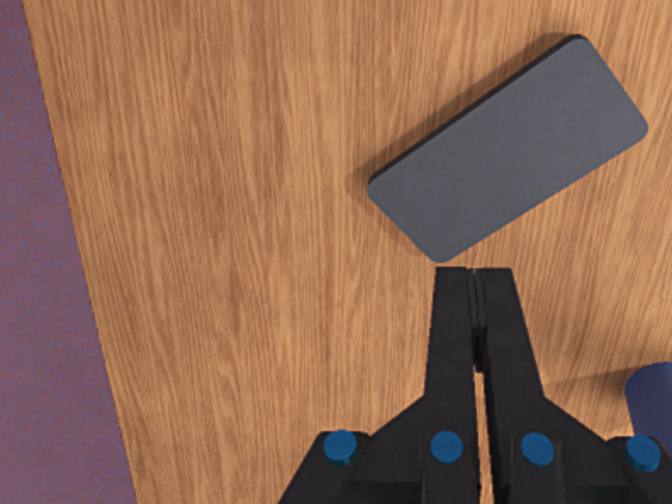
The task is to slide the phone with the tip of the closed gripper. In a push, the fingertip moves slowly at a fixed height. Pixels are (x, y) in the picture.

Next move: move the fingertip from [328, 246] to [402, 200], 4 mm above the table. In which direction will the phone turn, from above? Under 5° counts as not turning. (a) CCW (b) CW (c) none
c
